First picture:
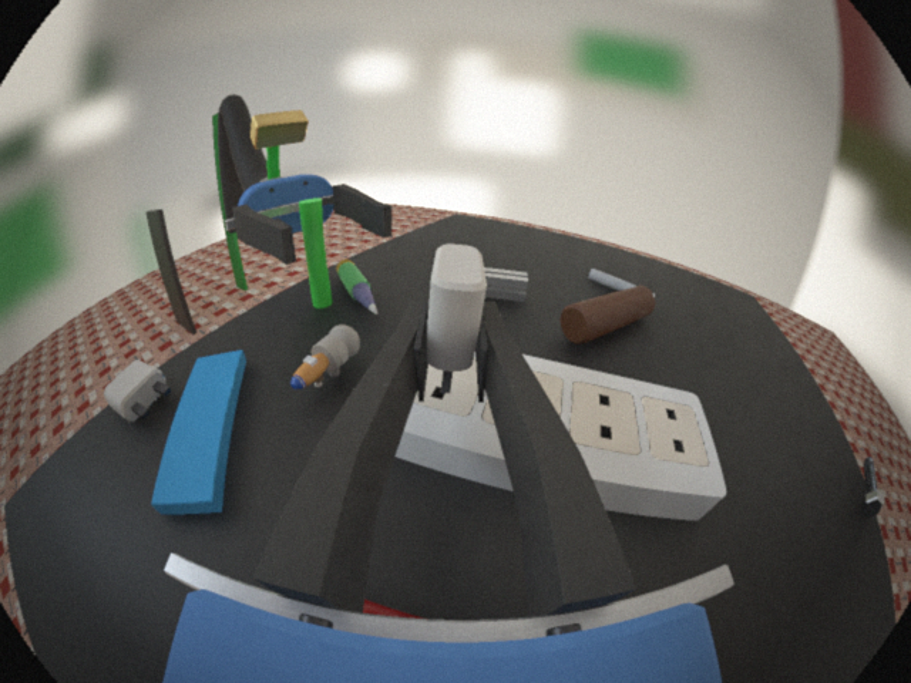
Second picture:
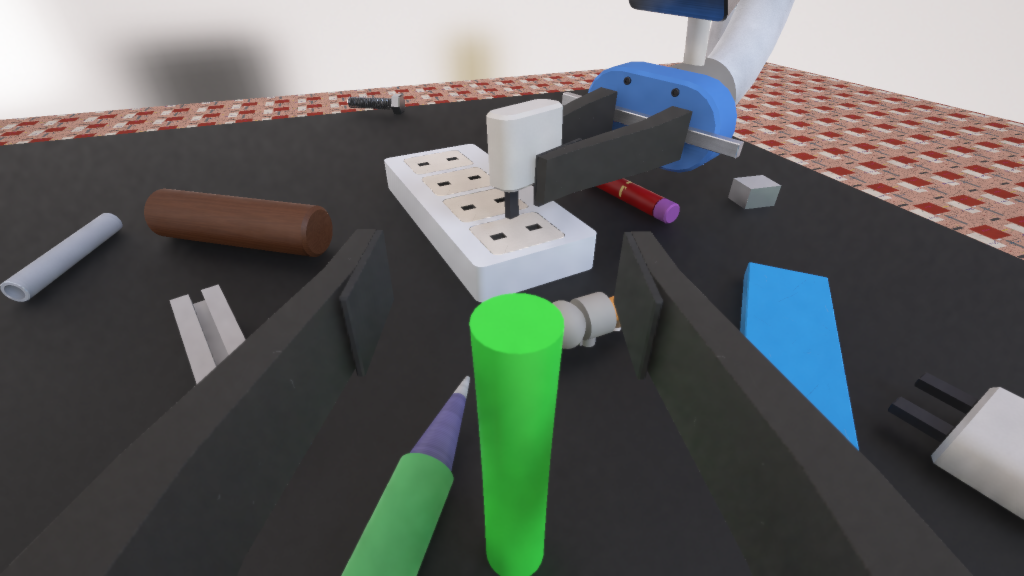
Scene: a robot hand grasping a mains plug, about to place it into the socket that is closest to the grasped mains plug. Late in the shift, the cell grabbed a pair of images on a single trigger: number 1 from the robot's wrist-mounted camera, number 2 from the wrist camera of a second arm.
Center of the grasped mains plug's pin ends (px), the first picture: (446, 372)
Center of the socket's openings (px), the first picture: (446, 378)
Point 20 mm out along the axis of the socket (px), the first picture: (448, 345)
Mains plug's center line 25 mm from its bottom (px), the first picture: (451, 326)
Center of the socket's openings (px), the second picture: (516, 231)
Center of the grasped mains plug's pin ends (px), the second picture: (526, 210)
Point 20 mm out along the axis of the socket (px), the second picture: (516, 197)
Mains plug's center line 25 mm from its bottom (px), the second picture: (526, 165)
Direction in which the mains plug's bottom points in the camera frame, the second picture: [0.03, 0.84, 0.55]
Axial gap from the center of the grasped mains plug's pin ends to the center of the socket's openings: 10.0 mm
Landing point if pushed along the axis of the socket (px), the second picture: (526, 227)
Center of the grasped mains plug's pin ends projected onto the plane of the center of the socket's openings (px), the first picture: (445, 388)
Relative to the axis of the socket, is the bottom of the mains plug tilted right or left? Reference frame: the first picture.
Left
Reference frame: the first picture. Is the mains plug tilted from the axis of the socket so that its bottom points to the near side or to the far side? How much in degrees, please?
1 degree to the far side
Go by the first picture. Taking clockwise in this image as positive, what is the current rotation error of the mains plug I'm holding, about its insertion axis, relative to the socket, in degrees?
-17°
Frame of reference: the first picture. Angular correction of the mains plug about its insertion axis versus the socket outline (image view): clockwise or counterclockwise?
clockwise
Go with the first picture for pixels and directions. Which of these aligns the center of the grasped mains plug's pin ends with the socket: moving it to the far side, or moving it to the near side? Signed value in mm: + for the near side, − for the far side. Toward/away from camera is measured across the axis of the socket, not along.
-7.4
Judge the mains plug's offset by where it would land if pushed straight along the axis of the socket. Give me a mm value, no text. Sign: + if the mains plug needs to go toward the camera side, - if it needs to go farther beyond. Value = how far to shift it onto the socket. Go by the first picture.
-7.4
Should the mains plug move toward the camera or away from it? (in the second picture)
toward
